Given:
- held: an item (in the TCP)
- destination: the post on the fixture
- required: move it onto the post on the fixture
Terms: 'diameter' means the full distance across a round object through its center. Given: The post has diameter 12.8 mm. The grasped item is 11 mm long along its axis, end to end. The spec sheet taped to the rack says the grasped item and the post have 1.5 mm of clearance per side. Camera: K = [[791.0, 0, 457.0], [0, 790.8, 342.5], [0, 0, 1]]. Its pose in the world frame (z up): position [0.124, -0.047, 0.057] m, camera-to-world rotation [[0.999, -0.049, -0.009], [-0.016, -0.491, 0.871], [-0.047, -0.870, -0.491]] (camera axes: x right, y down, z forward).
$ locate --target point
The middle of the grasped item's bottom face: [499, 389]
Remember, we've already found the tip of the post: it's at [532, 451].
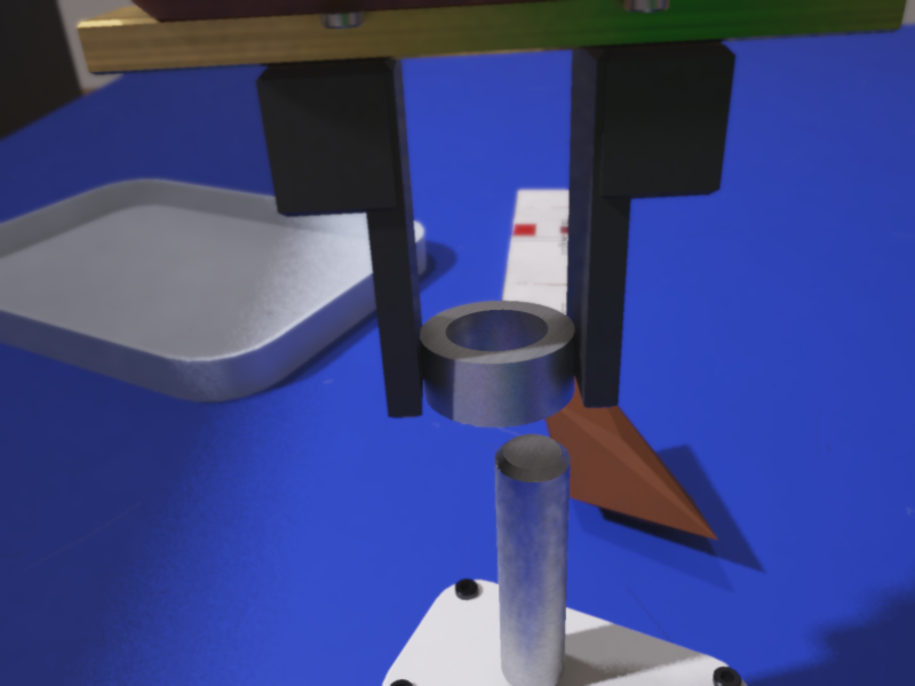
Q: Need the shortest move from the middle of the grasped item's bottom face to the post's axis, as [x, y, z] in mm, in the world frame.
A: [5.3, 0.2, 0.0]

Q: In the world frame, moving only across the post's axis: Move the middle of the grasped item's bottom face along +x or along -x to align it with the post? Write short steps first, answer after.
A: Move right ≈ 5.3 mm, along [1.00, -0.07, 0.00]
Move to the far side ≈ 0.5 mm, along [0.07, 1.00, 0.00]
x: 5.3 × 1.0 + 0.5 × 0.07 = 5.3 mm
=> +x

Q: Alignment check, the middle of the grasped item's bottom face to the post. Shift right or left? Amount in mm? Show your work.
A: Bottom at [499, 389], post at [532, 451]
Gap along the axis ≈ 12.7 mm
Pushed straight on, it lands at [500, 453]
Its miss has a component of 31.5 px left
Scale that way ≈ 5.97 px/mm
Offset = 31.5 / 5.97 = 5.3 mm
=> right, 5.3 mm

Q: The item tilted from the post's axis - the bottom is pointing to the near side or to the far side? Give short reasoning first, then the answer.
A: If it were straight, the item would be seen about 57° from end-on
It's seen about 62° from end-on
Its rear end leans 62 - 57 = 5° to the far side, so its bottom points to the near side
=> near side

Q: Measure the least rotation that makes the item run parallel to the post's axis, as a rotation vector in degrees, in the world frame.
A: [5, 1, 0]

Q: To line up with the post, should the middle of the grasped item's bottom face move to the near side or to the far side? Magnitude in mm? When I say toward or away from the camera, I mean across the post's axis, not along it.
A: far side, 0.5 mm
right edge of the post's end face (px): [561, 451]
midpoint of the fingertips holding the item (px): [498, 381]
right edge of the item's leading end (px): [574, 388]
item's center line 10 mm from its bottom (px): [496, 332]
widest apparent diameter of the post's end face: 58 px
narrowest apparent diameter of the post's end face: 35 px
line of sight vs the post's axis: 53°
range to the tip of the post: 13.5 cm
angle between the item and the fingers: 5°
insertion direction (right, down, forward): [0.05, 0.87, 0.49]
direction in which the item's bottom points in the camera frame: [0.06, 0.91, 0.42]
